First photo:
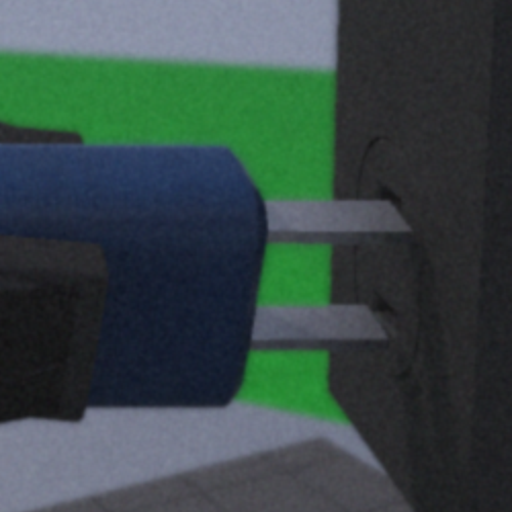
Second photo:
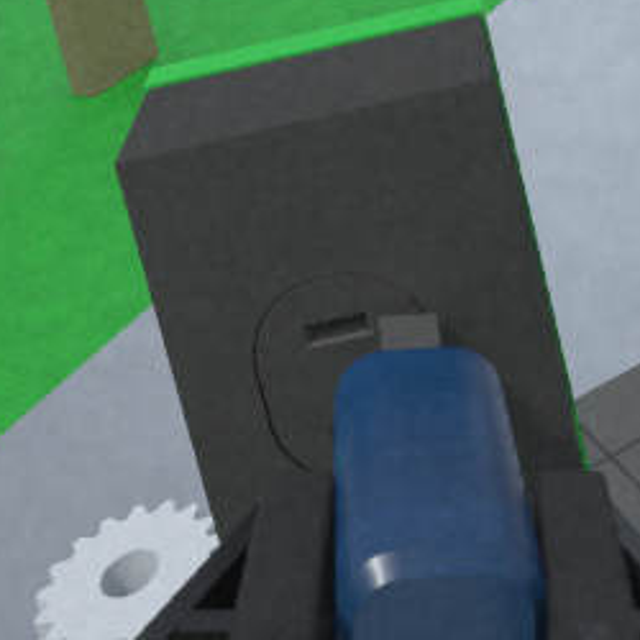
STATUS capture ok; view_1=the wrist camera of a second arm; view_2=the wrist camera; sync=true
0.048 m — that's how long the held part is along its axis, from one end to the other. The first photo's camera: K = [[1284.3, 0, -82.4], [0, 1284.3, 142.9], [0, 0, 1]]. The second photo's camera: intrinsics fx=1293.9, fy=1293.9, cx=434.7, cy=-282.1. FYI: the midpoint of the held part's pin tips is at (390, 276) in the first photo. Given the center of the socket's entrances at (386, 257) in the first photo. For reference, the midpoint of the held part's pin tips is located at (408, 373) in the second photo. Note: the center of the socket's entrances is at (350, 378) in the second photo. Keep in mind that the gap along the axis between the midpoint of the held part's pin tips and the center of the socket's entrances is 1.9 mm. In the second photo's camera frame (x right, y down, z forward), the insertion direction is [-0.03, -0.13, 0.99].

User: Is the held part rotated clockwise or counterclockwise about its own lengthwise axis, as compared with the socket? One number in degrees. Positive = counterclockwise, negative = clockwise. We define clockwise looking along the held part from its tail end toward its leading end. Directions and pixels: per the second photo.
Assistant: -13
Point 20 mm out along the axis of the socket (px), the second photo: (343, 505)
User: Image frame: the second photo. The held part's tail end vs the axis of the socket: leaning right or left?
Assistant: Right
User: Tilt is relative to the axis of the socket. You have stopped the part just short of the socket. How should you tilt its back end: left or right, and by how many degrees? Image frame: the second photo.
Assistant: Left, 3°
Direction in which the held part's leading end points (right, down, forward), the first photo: [1.00, 0.01, 0.05]
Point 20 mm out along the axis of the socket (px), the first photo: (200, 265)
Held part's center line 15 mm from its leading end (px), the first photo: (247, 276)
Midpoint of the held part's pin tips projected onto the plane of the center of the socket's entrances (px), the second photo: (408, 362)
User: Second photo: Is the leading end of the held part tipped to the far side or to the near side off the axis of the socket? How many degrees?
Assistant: Far side, 4°
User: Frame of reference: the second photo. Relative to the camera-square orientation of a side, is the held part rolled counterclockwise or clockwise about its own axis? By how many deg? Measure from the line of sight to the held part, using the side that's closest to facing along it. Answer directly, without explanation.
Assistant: Clockwise, 6°
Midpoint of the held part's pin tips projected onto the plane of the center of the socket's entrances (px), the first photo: (409, 275)
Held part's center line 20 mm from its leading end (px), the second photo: (420, 486)
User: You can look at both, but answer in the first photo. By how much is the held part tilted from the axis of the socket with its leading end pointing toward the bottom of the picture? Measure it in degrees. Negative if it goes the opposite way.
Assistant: 2
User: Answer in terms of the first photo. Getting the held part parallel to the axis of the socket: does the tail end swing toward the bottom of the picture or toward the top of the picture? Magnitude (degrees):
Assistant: Down, 2°
